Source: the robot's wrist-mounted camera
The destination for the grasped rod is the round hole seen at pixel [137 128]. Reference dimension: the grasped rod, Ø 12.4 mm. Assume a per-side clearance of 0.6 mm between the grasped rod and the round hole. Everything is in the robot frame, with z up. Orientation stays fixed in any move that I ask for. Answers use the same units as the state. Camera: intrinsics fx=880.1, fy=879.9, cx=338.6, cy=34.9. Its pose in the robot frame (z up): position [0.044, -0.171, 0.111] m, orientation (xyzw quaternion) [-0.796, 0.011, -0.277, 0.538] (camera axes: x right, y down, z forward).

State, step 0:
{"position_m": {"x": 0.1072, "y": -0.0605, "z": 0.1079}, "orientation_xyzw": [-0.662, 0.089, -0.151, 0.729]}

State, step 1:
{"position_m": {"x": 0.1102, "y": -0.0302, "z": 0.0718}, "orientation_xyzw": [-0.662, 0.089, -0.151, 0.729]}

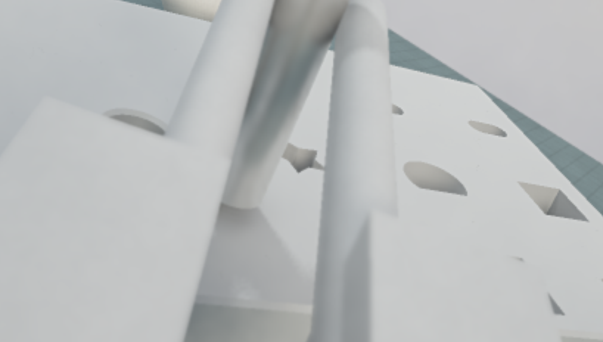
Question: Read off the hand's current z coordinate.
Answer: 0.0718
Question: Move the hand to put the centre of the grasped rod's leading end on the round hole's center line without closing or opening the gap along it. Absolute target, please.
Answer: {"x": 0.0957, "y": -0.0081, "z": 0.0707}
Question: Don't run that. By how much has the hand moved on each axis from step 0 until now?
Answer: {"x": 0.0030, "y": 0.0303, "z": -0.0361}
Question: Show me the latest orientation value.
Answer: [-0.662, 0.089, -0.151, 0.729]
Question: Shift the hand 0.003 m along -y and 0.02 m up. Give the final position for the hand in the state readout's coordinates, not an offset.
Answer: {"x": 0.1102, "y": -0.0332, "z": 0.0918}
